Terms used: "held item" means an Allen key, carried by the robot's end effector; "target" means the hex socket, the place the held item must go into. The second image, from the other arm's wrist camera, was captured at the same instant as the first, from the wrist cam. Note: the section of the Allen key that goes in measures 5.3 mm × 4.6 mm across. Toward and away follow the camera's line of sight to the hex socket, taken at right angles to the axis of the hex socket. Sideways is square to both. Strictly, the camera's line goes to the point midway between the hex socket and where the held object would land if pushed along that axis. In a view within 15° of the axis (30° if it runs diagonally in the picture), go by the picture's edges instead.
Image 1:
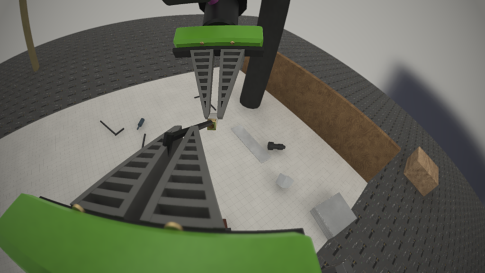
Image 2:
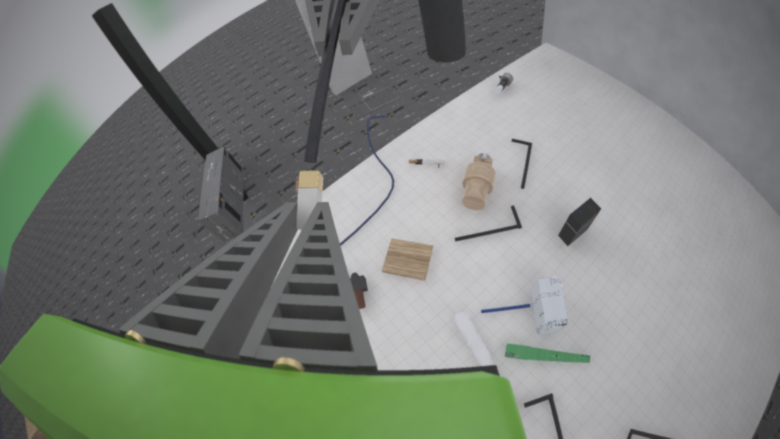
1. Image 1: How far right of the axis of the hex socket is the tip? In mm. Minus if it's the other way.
-1.8
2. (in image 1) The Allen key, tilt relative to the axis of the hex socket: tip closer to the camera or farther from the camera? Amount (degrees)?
farther, 13 degrees
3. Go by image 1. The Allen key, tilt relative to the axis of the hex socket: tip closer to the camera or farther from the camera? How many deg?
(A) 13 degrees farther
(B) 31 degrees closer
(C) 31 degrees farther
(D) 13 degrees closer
A
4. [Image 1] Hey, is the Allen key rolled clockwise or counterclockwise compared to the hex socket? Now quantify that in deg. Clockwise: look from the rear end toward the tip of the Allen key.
Hard to tell from this view: somewhere between 20 degrees clockwise and 11 degrees counterclockwise. I'd look again from closer, or from another side.
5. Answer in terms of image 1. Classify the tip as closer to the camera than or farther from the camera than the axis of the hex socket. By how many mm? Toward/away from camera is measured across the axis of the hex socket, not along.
closer, 4.5 mm
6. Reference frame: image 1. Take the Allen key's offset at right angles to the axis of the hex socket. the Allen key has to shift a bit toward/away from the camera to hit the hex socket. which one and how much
away, 4.5 mm
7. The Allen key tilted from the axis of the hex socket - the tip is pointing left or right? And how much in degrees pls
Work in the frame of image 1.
right, 13 degrees
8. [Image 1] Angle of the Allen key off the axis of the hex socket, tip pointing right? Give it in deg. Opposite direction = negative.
13
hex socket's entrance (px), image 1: [211, 126]
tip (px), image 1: [210, 122]
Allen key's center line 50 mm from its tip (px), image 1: [189, 130]
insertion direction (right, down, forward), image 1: [-0.02, -0.45, 0.89]
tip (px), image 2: [310, 162]
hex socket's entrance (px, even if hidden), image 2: [311, 174]
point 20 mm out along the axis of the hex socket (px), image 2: [315, 132]
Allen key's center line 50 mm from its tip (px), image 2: [329, 51]
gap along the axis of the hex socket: 3.3 mm
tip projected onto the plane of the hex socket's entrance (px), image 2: [309, 170]
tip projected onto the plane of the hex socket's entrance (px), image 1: [210, 121]
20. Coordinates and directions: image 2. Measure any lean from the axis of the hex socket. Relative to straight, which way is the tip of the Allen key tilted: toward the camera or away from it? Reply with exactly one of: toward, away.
away
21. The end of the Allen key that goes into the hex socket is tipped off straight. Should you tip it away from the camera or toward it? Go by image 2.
toward
